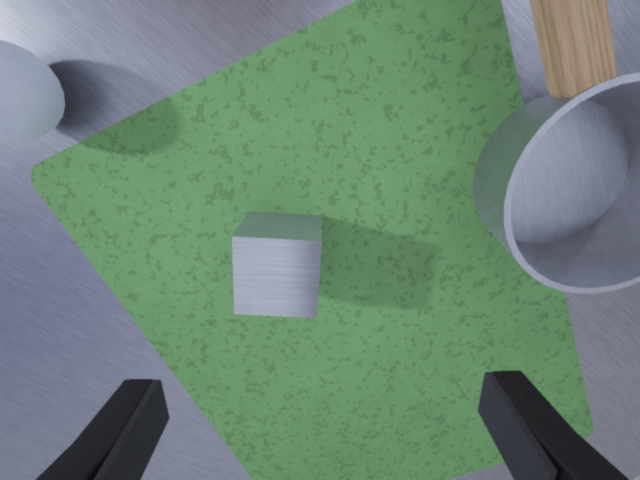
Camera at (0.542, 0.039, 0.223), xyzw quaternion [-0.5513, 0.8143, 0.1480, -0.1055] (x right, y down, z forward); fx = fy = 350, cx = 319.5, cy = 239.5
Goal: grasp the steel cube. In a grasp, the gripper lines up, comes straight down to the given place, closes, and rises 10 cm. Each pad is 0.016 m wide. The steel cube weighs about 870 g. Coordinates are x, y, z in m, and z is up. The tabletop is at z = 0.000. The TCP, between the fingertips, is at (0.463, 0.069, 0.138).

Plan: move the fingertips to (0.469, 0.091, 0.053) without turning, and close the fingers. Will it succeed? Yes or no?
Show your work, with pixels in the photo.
Open fingertips: (186, 280) and (368, 276)
Their height above the table: 0.053 m
Way in: clear.
Between the pads: nothing. They close 0.005 m short of it.
Answer: No
